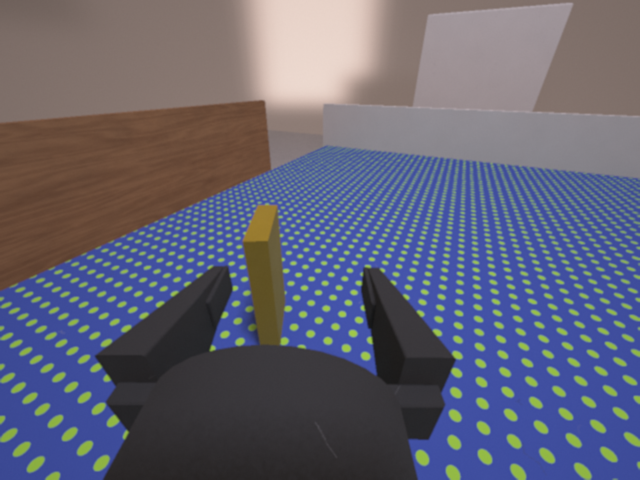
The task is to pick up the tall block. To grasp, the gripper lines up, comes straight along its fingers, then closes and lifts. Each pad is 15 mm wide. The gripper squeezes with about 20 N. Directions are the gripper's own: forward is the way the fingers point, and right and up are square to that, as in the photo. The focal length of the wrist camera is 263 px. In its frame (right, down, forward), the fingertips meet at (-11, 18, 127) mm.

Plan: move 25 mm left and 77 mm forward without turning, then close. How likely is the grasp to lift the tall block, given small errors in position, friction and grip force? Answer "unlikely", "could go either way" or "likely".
likely

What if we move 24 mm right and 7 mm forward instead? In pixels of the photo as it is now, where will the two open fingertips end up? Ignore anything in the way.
(282, 269) and (407, 270)

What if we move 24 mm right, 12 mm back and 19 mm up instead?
(272, 259) and (427, 260)
